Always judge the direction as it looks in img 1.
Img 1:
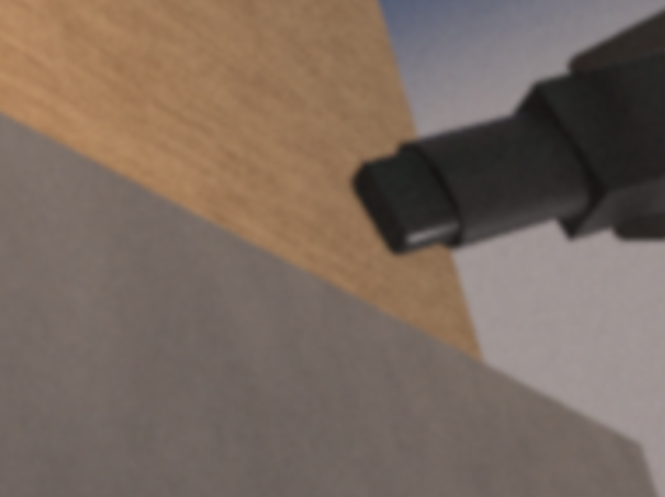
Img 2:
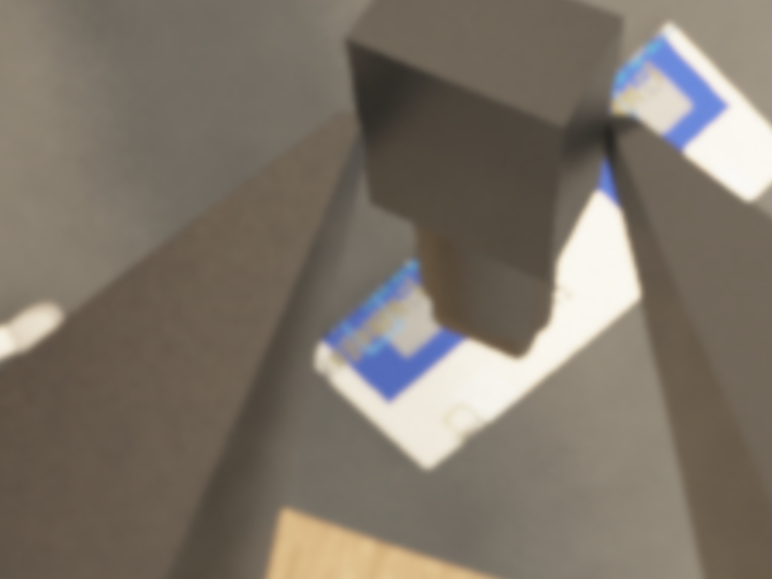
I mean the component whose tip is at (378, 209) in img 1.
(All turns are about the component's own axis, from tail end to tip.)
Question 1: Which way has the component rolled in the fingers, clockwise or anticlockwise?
anticlockwise
